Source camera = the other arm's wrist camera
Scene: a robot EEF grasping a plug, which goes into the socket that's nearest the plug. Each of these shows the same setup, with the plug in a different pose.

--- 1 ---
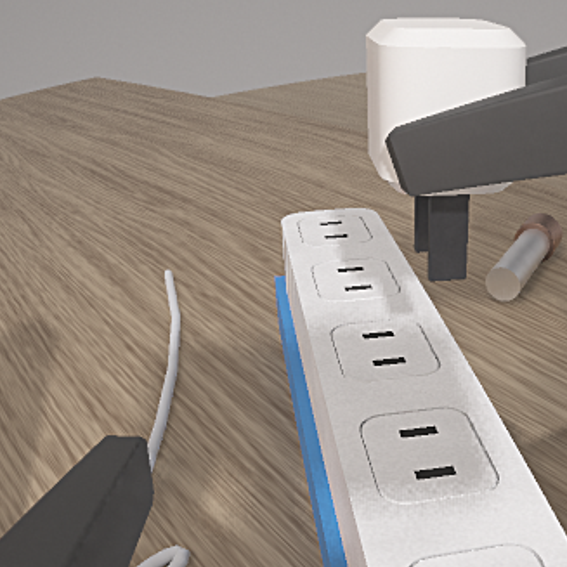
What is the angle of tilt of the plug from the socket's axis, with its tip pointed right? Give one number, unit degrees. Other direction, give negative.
0
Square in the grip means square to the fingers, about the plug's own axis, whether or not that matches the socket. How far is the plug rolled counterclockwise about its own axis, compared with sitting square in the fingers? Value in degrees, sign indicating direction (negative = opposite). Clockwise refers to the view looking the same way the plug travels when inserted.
21
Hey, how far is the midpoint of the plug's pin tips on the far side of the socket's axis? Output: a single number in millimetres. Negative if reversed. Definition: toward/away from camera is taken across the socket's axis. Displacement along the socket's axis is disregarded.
10
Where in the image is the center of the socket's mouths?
[426, 451]

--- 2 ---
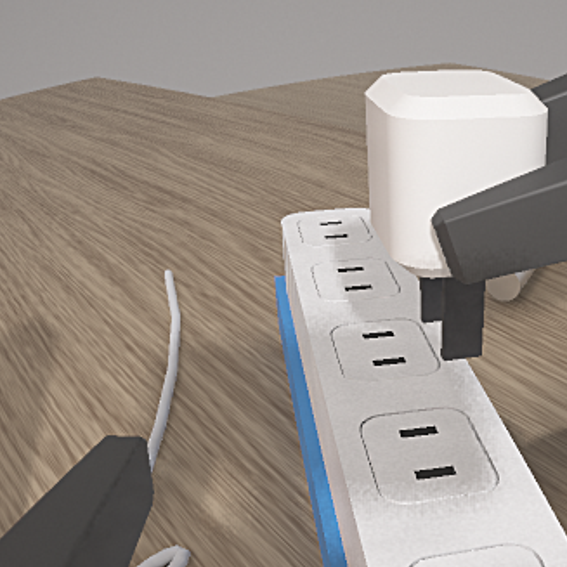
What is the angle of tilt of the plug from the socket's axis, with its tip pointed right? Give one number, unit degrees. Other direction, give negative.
1
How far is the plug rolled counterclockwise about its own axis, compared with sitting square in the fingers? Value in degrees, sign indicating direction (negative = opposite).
6
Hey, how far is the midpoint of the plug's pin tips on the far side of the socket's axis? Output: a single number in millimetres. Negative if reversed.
-3
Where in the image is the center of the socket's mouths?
[426, 451]

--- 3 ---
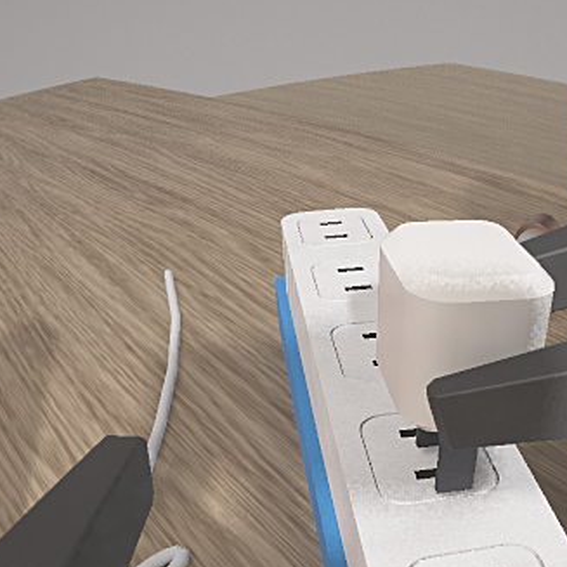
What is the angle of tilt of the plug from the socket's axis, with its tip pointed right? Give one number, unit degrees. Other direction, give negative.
-3
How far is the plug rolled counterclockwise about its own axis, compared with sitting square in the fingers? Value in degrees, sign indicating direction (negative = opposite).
12
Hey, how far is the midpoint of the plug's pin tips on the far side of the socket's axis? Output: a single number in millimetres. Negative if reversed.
-7
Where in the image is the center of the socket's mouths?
[426, 451]

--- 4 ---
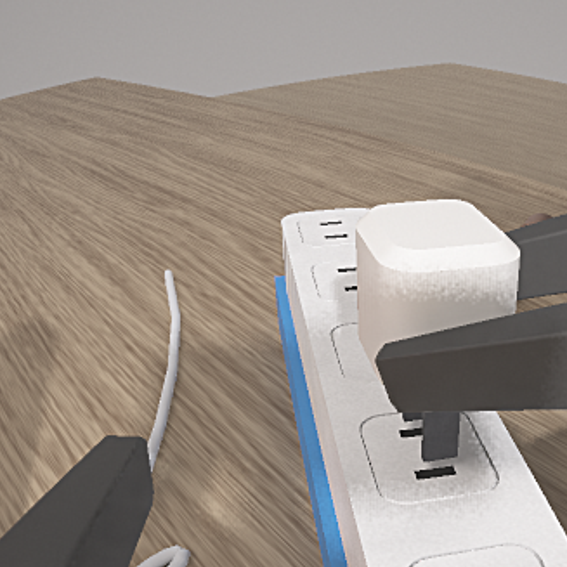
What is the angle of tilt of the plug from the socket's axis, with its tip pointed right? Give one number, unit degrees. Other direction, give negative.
0
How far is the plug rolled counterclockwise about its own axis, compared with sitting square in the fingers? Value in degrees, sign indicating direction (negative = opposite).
28
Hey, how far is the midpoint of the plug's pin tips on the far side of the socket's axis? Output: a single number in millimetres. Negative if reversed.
0
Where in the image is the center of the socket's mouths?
[426, 451]

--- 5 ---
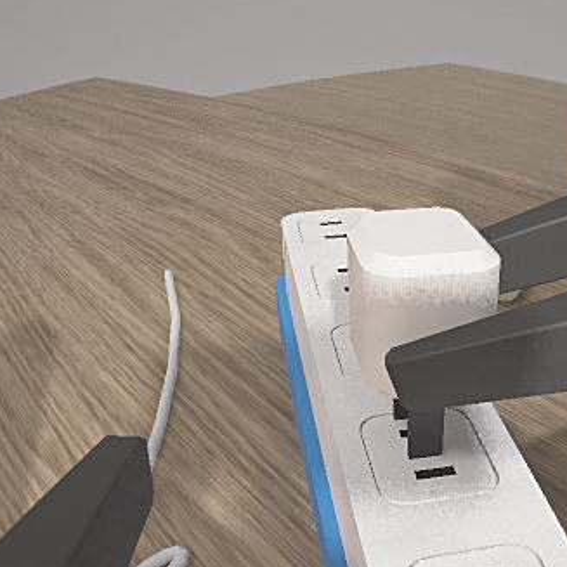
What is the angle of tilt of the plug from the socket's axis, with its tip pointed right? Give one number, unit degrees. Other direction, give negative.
0
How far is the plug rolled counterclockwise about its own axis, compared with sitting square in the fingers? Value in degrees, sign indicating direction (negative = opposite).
13
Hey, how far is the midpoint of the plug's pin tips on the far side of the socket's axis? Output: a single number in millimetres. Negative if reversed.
5
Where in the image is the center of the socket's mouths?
[426, 451]
